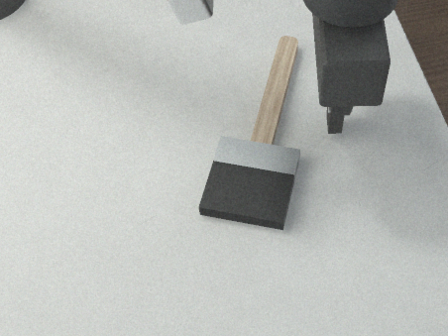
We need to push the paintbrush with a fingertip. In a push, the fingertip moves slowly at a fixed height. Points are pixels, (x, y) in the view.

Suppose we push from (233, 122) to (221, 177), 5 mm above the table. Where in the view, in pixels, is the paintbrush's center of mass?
(260, 148)

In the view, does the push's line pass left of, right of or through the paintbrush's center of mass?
Left of it

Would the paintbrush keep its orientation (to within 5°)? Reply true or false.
false
